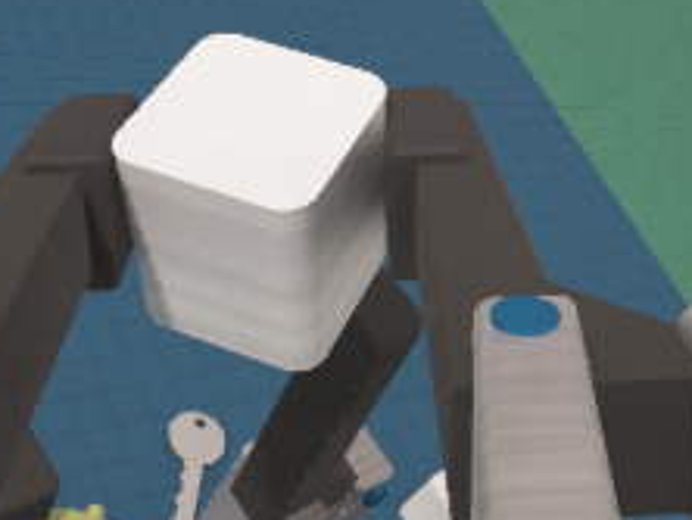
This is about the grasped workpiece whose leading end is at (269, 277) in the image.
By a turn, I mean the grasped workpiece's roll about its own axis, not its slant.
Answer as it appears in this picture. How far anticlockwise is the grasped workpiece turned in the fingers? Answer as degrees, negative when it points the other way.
-26.1
